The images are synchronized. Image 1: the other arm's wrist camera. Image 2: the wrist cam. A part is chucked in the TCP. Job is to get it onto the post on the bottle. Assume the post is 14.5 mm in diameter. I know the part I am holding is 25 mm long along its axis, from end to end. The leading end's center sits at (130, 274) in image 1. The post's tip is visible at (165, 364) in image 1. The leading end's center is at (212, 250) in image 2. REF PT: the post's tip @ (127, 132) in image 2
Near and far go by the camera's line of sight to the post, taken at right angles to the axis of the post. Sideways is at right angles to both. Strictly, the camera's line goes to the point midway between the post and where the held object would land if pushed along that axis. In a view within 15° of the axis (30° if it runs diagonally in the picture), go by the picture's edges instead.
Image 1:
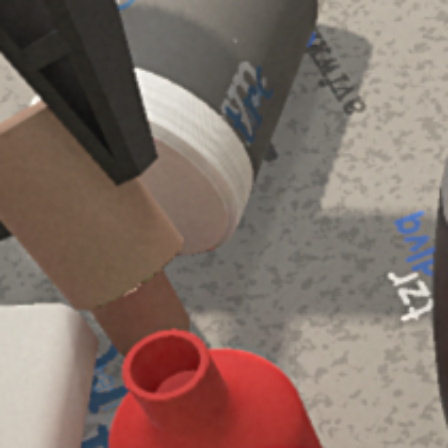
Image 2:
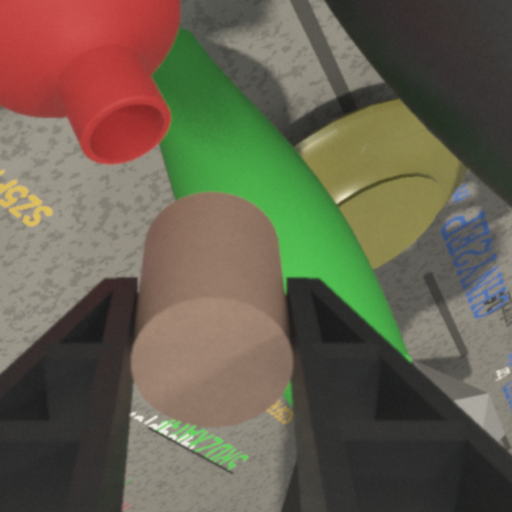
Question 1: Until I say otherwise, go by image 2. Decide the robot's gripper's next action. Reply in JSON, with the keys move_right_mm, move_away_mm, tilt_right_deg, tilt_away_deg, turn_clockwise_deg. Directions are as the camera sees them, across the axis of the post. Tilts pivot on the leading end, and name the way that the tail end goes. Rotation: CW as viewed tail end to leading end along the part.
{"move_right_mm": -3.1, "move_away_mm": -1.1, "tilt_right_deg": 15, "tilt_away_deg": 32, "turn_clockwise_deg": 0}
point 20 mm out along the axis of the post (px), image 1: (119, 291)
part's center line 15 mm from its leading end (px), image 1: (61, 185)
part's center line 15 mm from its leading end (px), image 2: (211, 314)
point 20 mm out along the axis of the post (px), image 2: (178, 234)
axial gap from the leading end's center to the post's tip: 24.1 mm
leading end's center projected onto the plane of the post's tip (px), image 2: (147, 127)
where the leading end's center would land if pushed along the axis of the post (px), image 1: (184, 363)
